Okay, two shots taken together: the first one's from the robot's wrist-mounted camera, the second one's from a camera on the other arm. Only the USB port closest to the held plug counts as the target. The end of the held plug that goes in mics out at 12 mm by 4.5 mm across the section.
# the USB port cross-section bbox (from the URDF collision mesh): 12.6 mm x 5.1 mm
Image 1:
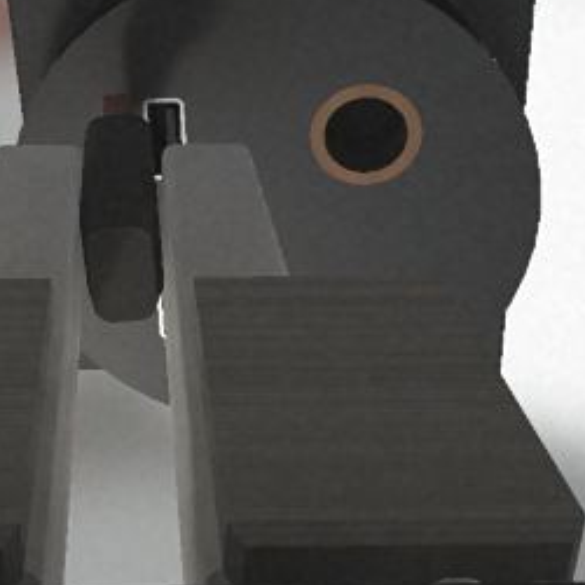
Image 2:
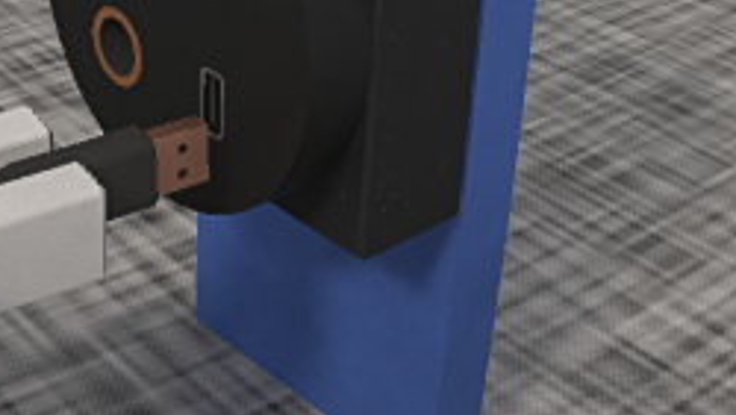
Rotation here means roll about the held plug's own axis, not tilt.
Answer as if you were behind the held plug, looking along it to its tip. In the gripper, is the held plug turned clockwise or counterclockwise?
Counterclockwise
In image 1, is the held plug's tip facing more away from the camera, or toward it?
Away
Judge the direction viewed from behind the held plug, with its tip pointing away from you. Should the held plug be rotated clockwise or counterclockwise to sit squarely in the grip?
Clockwise
